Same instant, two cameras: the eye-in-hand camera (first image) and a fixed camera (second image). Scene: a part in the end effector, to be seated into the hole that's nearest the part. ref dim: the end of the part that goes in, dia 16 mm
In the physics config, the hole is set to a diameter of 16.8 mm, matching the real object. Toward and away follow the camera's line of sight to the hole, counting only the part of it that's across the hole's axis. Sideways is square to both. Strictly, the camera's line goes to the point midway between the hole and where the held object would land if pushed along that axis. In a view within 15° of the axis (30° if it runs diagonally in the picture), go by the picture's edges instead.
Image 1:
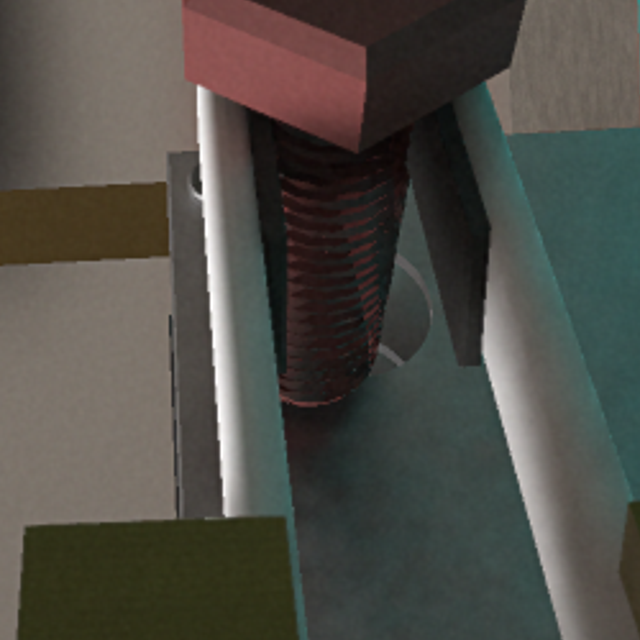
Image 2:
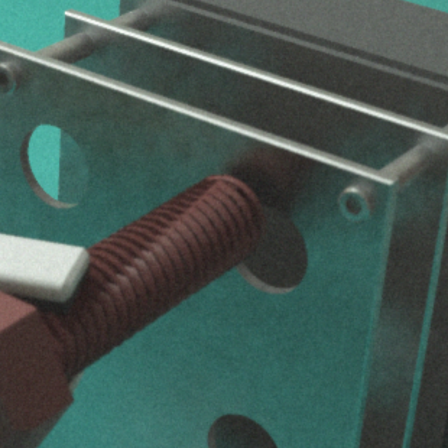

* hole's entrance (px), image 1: (356, 306)
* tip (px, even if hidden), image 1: (305, 339)
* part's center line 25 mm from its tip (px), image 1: (316, 221)
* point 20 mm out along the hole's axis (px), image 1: (363, 212)
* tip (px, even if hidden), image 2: (230, 215)
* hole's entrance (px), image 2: (266, 249)
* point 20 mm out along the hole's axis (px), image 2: (202, 292)
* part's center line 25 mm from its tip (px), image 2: (143, 271)
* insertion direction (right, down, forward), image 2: [0.58, -0.35, 0.73]
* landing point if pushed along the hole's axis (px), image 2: (242, 207)
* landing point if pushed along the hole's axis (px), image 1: (304, 356)

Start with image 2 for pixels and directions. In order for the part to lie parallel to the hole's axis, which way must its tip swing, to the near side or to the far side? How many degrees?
2 degrees to the far side

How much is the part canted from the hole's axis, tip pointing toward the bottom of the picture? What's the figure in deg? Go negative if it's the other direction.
0

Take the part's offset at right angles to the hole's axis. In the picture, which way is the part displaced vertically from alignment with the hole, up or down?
Up

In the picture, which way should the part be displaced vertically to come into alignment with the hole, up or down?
Down

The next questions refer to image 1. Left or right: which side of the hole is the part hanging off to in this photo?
left

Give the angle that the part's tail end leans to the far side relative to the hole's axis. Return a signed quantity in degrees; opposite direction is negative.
-1
